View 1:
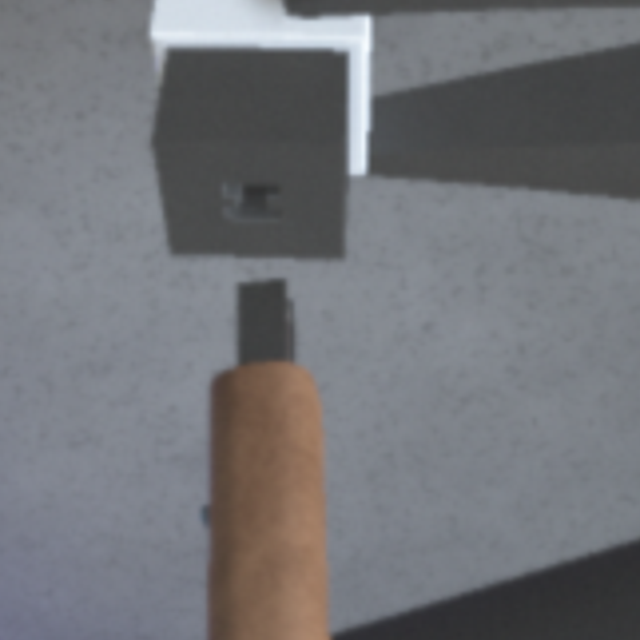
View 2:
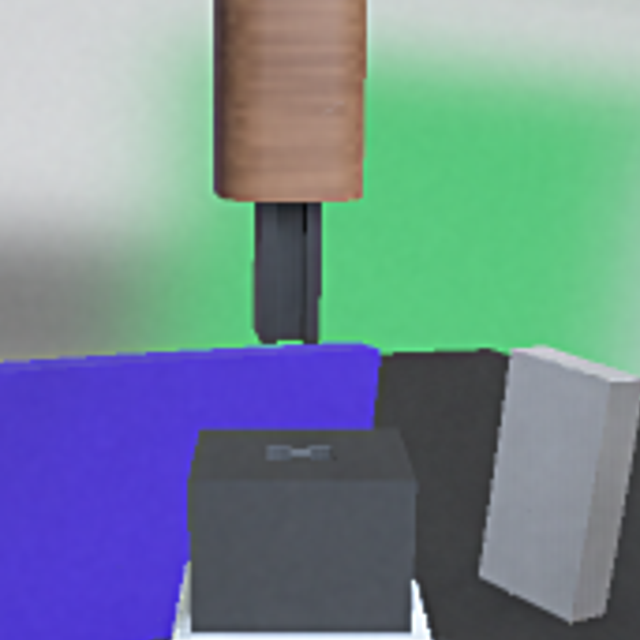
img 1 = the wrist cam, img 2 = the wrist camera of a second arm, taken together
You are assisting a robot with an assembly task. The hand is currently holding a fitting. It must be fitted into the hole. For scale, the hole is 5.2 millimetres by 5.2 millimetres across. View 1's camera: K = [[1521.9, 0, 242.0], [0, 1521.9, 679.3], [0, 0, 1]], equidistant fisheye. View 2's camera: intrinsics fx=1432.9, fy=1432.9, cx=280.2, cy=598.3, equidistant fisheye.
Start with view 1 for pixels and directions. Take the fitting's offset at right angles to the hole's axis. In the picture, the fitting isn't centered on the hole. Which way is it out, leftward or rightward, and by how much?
Rightward, 2 mm
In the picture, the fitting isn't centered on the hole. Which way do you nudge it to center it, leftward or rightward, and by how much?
Leftward, 2 mm
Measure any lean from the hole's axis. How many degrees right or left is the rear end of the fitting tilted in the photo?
5° right.
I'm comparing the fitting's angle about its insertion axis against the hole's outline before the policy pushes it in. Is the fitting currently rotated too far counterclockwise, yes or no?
Yes.
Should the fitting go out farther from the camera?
No
